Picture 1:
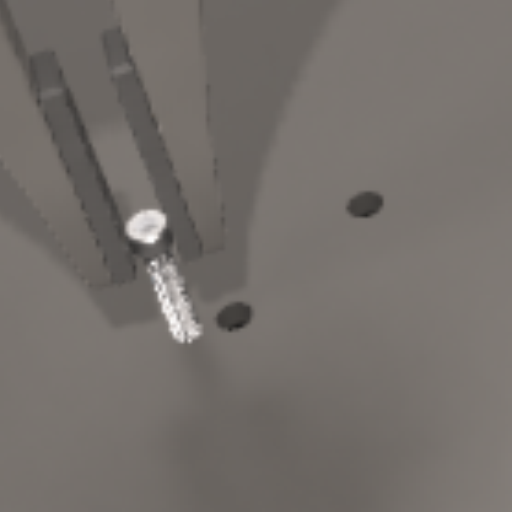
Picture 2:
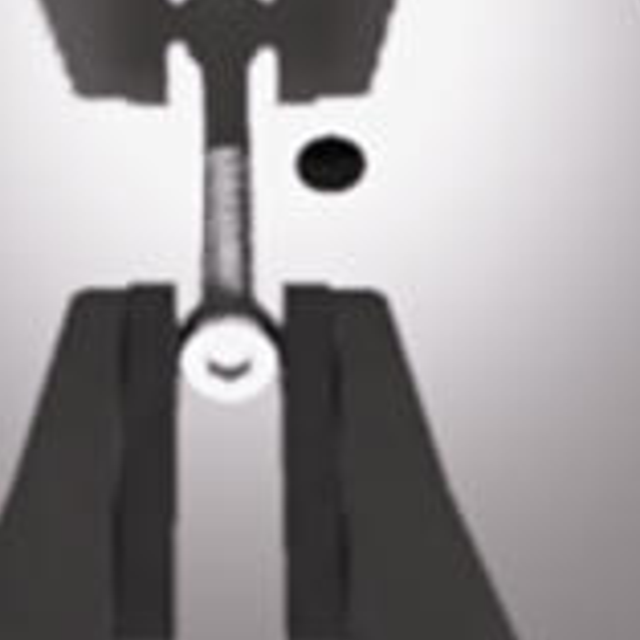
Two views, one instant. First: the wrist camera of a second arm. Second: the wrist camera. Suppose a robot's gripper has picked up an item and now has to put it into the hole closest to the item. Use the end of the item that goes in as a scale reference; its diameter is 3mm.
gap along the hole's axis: 0.1 mm
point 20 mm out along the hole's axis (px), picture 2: (344, 411)
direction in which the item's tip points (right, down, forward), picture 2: [0.02, -0.51, 0.86]
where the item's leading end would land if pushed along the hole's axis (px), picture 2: (228, 169)
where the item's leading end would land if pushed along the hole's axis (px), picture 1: (188, 332)
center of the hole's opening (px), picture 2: (330, 164)

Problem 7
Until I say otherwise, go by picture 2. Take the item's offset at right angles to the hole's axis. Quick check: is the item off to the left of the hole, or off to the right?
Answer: It's off to the left.

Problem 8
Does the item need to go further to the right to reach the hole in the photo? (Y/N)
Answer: Y
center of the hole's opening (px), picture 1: (234, 316)
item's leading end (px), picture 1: (188, 331)
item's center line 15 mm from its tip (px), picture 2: (229, 350)
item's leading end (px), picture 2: (228, 170)
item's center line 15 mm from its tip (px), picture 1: (148, 231)
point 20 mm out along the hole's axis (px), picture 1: (183, 179)

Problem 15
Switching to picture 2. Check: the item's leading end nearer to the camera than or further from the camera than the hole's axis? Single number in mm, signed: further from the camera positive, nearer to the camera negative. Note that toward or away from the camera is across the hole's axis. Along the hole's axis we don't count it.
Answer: +0.1
